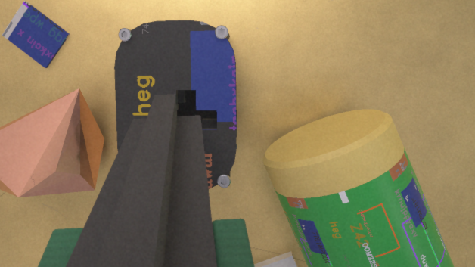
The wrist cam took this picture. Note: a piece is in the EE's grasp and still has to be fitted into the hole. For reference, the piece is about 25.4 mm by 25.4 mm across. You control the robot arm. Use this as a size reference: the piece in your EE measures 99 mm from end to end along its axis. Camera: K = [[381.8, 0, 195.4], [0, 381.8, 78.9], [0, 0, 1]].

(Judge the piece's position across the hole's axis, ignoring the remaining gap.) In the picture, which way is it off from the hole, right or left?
left

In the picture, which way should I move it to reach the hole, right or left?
right

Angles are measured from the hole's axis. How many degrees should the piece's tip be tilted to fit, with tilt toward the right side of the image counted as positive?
7°

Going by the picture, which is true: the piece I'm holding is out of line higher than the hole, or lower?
higher

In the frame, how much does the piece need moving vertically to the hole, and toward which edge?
0.9 mm, toward the bottom edge

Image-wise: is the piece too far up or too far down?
Too far up

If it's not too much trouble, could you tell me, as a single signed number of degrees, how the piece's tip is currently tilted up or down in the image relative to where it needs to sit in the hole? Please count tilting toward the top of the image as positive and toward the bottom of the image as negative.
+8°

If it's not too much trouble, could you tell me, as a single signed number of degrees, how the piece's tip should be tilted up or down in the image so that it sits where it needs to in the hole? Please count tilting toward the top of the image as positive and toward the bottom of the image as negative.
-8°

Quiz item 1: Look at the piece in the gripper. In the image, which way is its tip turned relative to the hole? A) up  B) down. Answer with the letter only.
A
